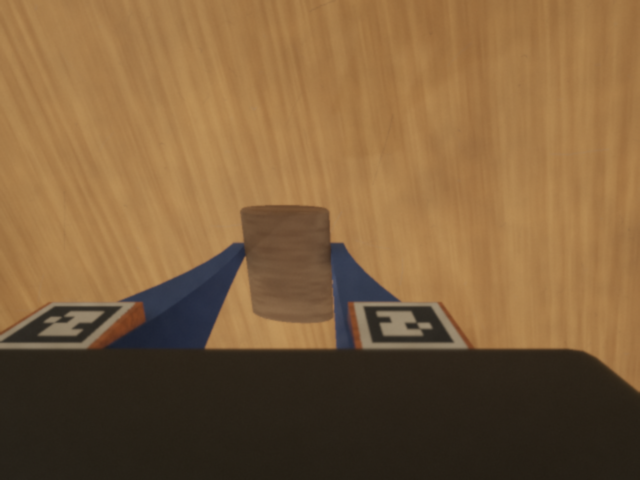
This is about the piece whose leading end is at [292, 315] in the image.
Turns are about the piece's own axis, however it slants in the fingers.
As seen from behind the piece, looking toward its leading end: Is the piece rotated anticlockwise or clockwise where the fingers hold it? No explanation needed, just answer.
clockwise
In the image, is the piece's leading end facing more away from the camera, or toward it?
away
